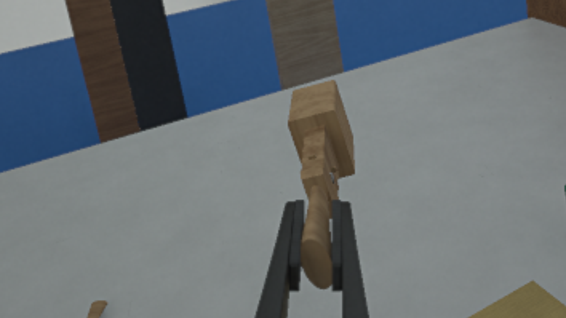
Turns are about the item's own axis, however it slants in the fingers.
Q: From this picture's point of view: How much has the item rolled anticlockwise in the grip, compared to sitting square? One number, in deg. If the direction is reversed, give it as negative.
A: 16

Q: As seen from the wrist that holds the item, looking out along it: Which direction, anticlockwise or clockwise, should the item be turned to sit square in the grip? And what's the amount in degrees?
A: Clockwise, 16°

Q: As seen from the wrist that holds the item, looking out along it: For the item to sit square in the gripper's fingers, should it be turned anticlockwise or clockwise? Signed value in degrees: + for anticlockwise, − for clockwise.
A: -16

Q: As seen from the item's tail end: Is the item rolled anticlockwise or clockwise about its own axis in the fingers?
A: Anticlockwise

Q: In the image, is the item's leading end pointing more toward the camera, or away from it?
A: Away
